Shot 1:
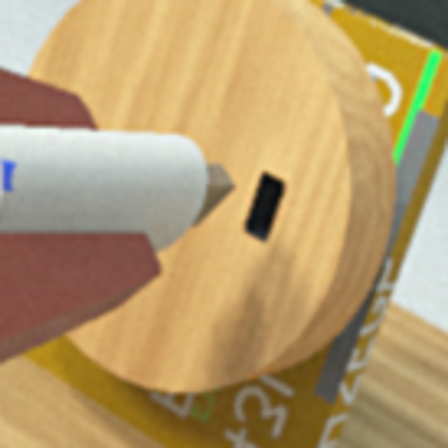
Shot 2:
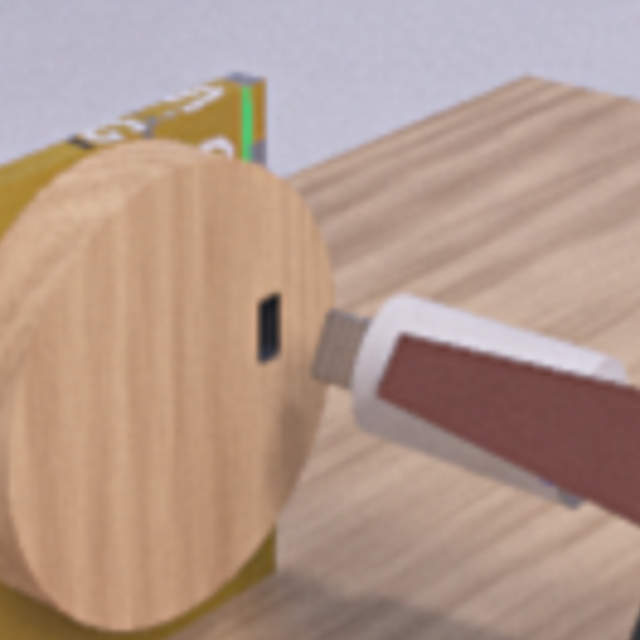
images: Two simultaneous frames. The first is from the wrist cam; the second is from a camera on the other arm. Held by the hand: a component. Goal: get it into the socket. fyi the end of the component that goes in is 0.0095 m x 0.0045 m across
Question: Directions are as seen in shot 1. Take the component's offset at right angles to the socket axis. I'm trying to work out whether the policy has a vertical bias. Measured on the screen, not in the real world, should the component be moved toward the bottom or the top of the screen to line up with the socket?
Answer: Bottom

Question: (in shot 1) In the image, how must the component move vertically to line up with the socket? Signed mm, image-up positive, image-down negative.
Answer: -2.1 mm

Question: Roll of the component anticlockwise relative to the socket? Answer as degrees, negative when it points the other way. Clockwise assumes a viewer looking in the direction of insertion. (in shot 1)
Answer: -28

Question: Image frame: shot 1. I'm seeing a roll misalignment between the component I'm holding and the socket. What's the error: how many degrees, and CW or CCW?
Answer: 28° CW

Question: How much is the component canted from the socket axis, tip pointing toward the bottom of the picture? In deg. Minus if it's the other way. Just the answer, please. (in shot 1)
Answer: 1

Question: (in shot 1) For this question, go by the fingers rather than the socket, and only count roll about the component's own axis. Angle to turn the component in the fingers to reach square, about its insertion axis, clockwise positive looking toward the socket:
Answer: +6°

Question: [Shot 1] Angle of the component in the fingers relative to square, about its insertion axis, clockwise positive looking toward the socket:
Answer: -6°

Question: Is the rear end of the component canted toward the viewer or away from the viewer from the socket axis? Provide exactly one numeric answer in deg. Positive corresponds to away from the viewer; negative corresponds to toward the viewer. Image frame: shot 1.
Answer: 1
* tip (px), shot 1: [208, 195]
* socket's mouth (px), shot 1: [264, 207]
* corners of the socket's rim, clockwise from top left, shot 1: [262, 168], [288, 182], [266, 245], [241, 231]
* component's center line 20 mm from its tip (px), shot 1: [88, 197]
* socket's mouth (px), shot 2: [269, 328]
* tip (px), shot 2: [327, 343]
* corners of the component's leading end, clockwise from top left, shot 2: [327, 308], [346, 313], [327, 378], [307, 374]
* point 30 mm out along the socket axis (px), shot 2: [461, 394]
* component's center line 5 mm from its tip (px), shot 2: [358, 354]
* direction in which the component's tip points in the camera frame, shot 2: [-0.62, -0.18, 0.77]
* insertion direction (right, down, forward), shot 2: [-0.64, -0.18, 0.75]
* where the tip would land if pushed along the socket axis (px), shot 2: [261, 321]
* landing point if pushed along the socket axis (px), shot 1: [259, 192]
